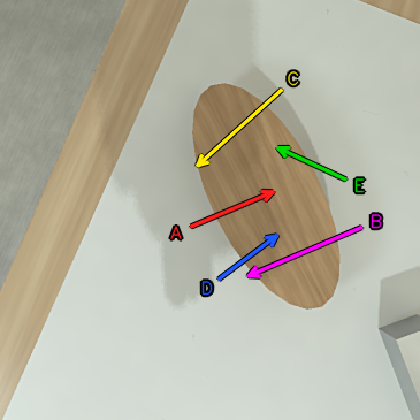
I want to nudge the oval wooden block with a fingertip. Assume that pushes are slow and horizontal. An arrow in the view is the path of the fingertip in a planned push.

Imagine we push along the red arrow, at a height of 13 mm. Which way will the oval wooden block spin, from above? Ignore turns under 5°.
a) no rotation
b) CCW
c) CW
a
